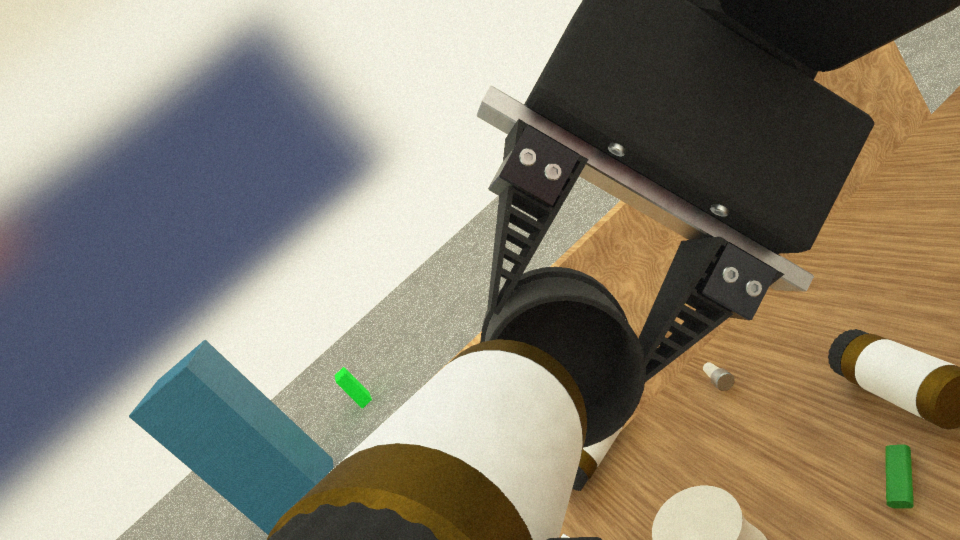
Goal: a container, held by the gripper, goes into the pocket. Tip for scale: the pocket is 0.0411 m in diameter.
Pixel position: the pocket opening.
(563, 374)
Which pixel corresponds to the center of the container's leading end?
(509, 412)
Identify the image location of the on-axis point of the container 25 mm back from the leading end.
(481, 458)
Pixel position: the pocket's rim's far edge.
(572, 444)
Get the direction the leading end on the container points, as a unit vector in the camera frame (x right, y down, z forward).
[0.29, -0.16, 0.94]
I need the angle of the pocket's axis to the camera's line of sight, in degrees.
20.8
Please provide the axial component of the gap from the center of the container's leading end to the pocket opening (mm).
11.9
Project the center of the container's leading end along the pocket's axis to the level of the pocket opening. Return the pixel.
(509, 394)
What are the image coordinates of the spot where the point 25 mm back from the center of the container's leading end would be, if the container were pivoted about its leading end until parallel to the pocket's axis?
(510, 461)
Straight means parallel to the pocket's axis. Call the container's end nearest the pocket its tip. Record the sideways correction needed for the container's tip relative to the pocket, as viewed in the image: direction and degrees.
Left, 13.9°
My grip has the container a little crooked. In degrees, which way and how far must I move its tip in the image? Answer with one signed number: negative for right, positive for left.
13.9°
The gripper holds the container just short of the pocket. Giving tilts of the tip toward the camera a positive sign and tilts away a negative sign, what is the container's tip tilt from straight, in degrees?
-2.5°
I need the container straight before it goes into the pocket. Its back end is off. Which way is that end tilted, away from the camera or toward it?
Toward the camera.
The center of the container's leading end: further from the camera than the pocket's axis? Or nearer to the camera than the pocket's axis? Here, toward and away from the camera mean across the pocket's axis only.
further
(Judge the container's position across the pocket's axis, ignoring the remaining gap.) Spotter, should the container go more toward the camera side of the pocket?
Yes
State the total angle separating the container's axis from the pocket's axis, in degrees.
14.1
